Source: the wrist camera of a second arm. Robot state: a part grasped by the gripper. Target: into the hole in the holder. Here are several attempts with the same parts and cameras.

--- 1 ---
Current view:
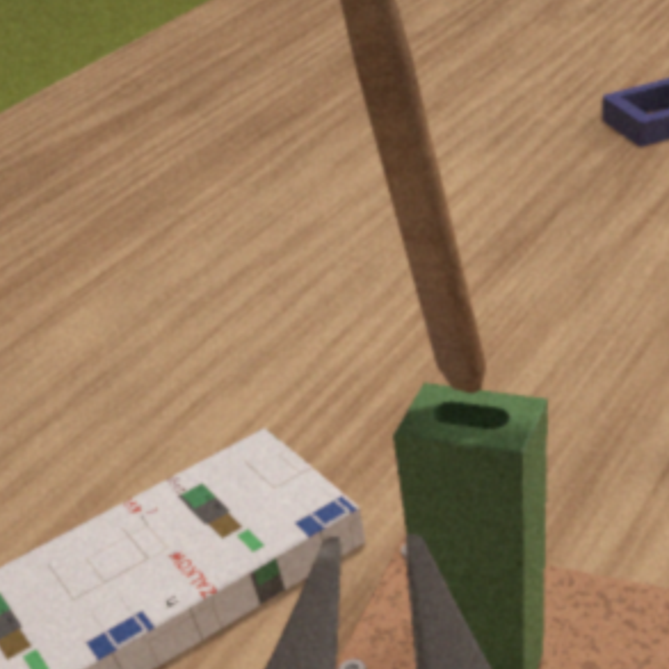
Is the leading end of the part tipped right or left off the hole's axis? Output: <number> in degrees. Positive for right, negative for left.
10

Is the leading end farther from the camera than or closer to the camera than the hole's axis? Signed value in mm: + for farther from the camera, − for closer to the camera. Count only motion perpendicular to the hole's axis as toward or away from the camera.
0.8

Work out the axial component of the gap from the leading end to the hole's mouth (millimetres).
5.0

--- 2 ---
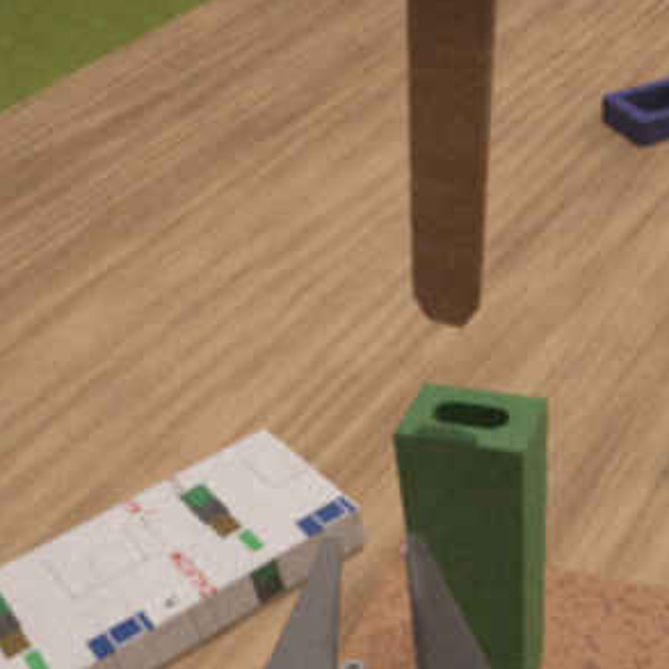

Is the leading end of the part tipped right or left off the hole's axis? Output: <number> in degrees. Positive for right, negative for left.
-4

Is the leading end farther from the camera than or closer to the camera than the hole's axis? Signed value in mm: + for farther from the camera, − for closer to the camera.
1.5

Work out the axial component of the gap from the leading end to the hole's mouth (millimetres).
17.7

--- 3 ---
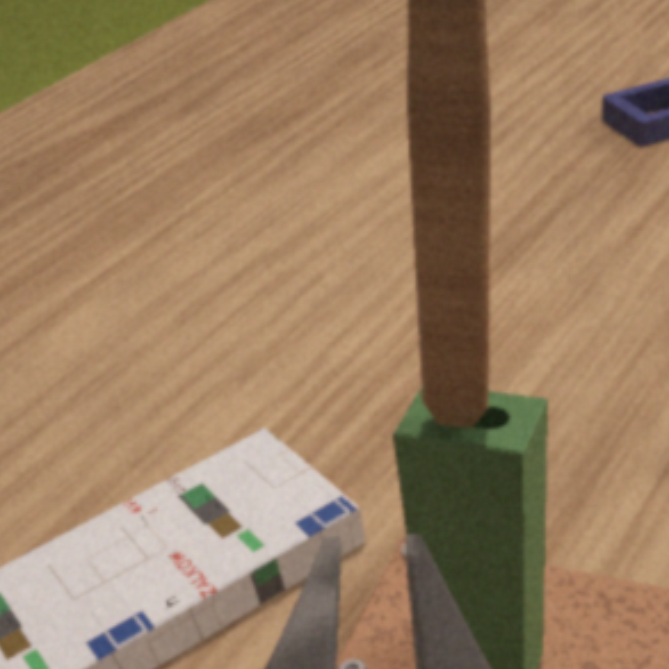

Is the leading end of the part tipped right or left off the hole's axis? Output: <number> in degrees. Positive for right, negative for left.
-2

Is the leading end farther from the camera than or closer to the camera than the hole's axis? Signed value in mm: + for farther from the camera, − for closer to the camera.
-2.0

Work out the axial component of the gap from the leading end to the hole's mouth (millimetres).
0.3

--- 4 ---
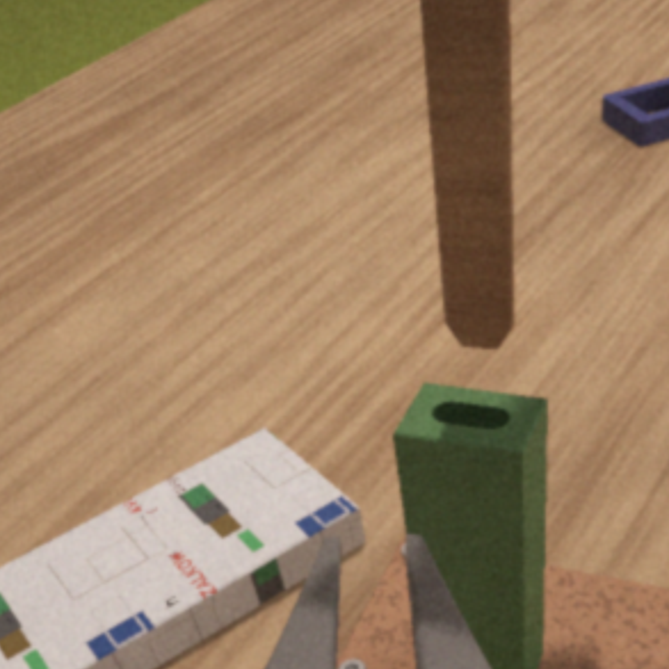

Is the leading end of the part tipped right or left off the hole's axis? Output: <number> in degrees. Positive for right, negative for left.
0

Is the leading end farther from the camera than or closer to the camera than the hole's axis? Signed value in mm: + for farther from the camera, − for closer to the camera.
0.8

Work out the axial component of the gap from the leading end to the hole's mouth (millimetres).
13.2

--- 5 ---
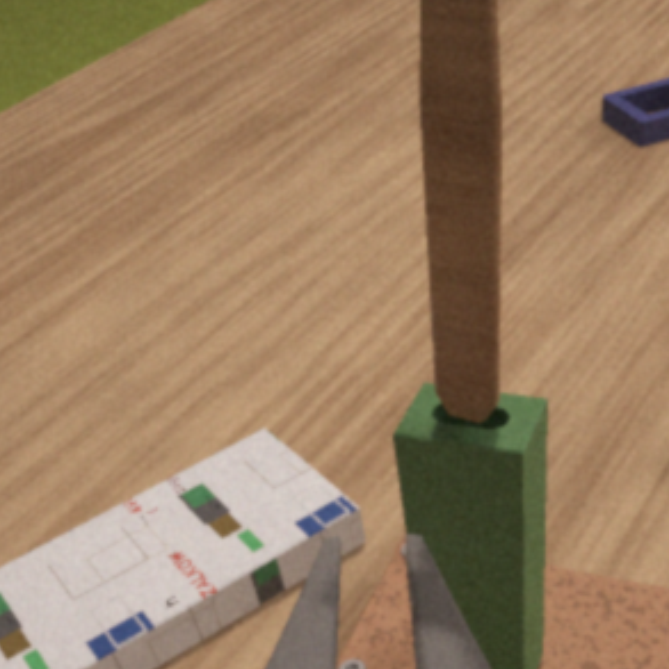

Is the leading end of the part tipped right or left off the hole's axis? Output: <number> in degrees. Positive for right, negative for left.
-2

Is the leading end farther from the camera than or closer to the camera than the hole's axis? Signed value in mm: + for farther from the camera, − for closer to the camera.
-2.0

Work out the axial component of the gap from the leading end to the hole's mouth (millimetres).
1.6

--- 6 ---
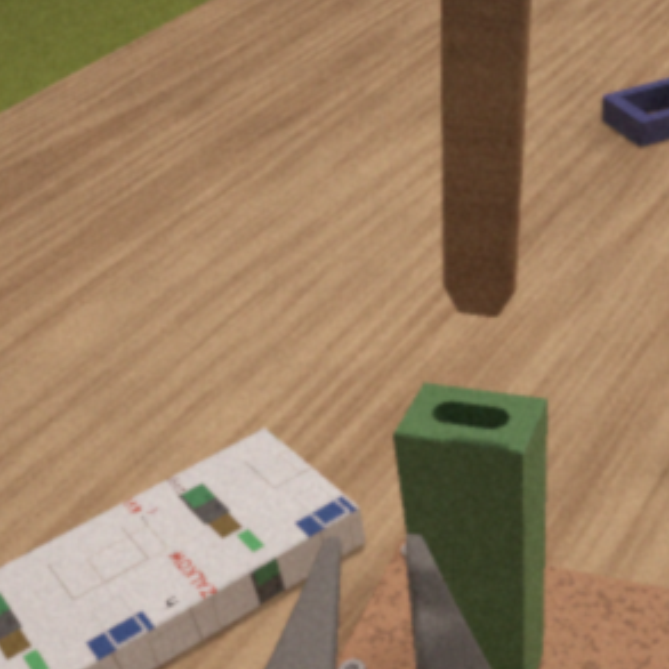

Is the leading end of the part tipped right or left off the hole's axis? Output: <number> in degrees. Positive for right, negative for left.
-4

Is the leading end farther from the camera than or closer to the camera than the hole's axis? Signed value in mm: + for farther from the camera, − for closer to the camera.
-1.7

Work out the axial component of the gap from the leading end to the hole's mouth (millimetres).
20.5

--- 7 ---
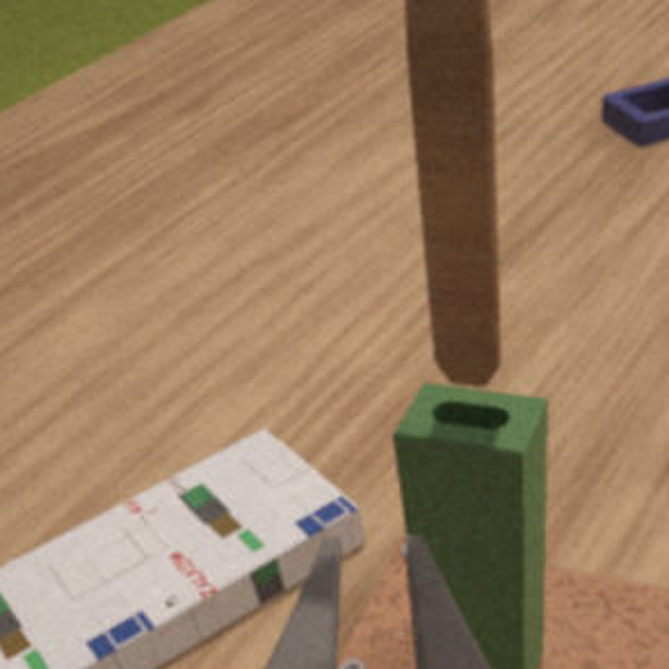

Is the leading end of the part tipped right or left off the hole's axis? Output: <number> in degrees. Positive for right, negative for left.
0

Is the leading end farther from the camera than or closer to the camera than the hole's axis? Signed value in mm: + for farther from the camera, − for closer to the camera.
0.0

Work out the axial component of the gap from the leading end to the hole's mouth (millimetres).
6.8

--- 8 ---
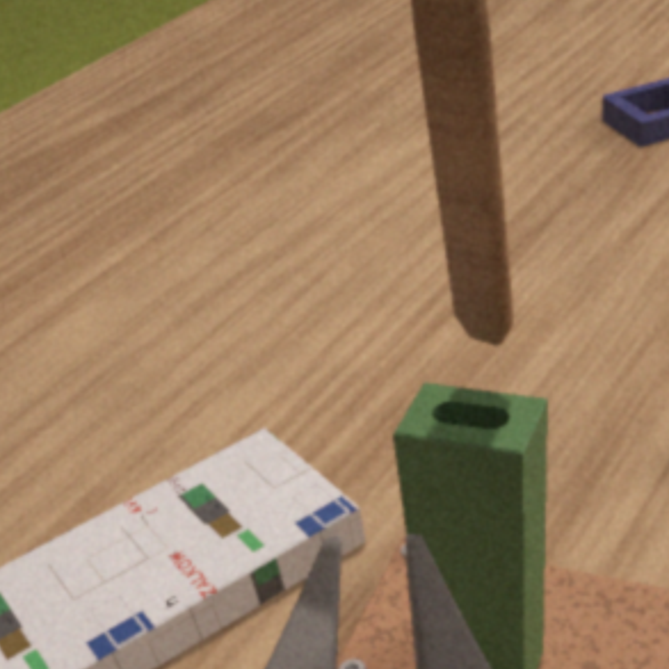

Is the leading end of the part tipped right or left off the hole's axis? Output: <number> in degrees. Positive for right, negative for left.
3

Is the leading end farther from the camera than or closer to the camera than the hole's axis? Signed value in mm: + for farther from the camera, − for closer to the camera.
8.8

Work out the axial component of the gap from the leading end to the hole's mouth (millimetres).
9.2
